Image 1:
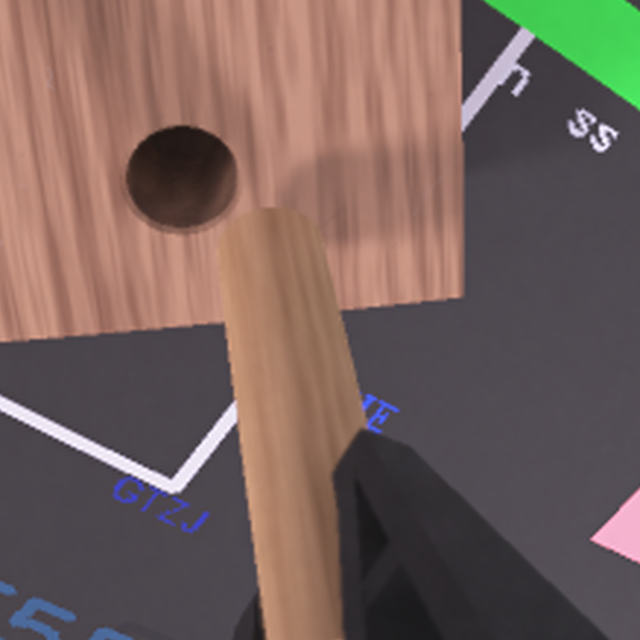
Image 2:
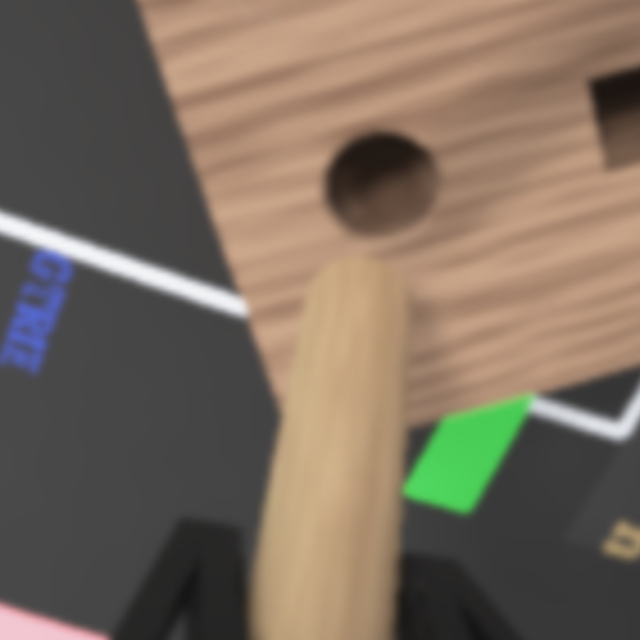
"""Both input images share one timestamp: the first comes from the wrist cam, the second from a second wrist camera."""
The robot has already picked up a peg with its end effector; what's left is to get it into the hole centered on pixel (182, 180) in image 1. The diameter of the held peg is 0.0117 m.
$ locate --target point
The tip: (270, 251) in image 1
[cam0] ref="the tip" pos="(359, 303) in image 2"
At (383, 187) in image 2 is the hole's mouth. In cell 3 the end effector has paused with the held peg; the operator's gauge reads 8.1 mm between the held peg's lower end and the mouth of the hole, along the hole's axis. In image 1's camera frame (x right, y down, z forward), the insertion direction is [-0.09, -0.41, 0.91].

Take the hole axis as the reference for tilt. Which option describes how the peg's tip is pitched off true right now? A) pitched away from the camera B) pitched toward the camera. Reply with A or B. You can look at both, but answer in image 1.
B
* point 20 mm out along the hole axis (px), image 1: (183, 266)
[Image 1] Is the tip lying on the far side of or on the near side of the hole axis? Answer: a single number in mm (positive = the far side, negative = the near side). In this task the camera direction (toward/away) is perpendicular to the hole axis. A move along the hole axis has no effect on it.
+5.6
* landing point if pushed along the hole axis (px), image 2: (354, 269)
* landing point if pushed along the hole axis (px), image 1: (265, 217)
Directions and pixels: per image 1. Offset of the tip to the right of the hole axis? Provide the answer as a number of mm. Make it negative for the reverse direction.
+9.1
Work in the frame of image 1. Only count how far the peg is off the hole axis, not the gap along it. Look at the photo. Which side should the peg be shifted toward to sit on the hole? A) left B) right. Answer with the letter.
A
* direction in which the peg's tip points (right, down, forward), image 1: [-0.13, -0.53, 0.84]
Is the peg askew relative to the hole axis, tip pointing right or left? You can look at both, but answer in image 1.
left
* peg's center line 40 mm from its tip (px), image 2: (327, 558)
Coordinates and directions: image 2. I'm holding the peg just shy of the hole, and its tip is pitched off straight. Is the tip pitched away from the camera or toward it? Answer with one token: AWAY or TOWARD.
TOWARD
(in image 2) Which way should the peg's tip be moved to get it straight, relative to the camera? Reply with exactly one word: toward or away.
away
